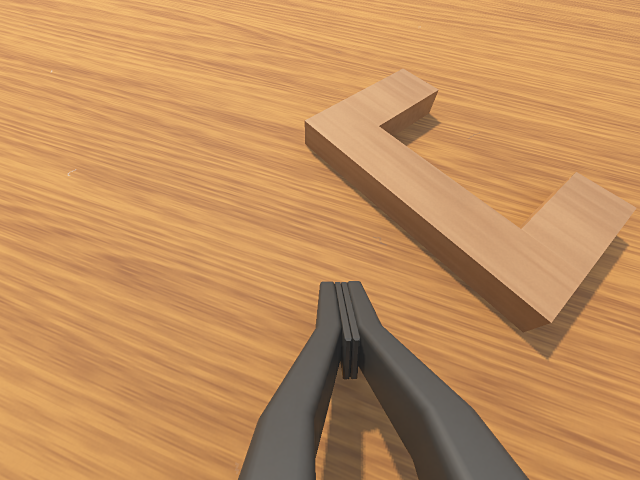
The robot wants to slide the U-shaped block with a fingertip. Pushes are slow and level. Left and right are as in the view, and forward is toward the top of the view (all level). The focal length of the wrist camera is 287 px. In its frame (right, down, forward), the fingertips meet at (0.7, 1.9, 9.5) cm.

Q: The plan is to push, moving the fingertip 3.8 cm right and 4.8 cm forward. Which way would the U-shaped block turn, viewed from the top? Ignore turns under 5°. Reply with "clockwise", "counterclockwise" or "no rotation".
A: no rotation

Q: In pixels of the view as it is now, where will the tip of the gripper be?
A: (427, 187)

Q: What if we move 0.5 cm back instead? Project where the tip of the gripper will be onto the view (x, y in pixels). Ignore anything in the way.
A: (340, 312)
